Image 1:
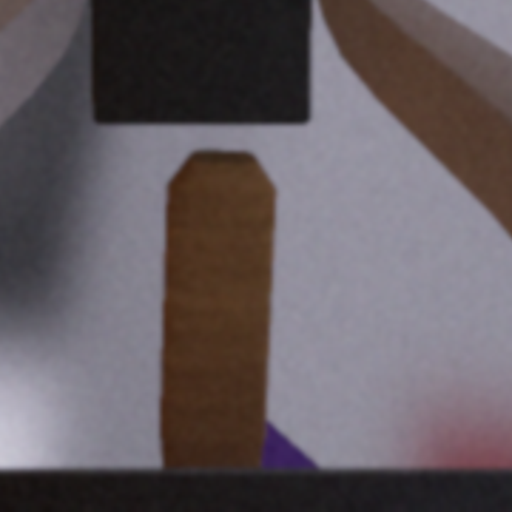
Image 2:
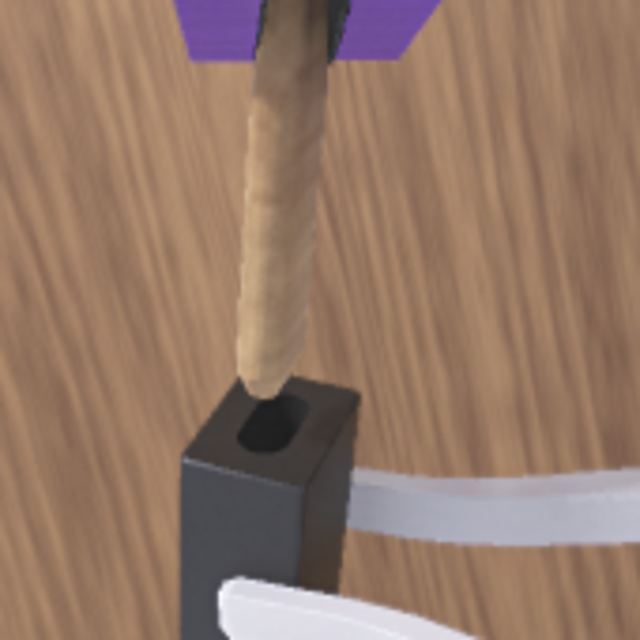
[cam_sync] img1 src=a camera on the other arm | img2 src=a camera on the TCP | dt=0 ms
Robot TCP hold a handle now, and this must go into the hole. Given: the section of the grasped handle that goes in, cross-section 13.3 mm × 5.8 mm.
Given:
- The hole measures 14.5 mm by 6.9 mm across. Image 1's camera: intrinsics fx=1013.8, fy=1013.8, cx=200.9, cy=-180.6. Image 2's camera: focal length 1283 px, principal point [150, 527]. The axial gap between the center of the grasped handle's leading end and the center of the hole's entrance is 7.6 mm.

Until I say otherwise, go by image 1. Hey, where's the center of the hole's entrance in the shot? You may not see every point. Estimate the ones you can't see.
[201, 96]
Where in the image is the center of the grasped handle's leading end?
[222, 156]
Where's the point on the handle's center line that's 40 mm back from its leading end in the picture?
[211, 458]
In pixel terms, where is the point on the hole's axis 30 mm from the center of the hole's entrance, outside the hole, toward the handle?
[201, 330]
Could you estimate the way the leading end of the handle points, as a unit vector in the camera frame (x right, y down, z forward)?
[0.03, -0.99, -0.14]
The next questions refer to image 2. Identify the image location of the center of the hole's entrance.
[273, 422]
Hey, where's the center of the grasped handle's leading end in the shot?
[269, 382]
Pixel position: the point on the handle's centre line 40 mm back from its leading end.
[292, 55]
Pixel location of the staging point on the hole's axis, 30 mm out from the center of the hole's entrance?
[288, 206]
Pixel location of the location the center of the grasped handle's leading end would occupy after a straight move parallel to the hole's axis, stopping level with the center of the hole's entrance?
[266, 432]
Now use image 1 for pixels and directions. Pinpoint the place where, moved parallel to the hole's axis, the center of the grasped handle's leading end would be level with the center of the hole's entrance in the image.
[222, 96]
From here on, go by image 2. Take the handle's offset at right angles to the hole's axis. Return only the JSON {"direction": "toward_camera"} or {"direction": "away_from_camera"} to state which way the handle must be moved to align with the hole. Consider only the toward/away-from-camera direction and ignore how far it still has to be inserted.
{"direction": "away_from_camera"}
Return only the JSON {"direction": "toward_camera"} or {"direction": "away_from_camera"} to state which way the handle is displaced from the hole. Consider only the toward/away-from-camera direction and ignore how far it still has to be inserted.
{"direction": "toward_camera"}
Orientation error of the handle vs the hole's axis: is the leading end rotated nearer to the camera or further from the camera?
nearer
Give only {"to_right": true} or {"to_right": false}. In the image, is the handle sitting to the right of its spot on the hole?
{"to_right": false}
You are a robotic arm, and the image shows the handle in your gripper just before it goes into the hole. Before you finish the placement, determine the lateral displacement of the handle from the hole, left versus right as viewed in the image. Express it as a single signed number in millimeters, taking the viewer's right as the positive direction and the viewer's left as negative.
-0.9 mm
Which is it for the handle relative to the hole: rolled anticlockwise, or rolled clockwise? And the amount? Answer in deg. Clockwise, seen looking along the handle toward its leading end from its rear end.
0°
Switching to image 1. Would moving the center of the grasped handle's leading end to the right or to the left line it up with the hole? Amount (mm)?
left, 2.6 mm
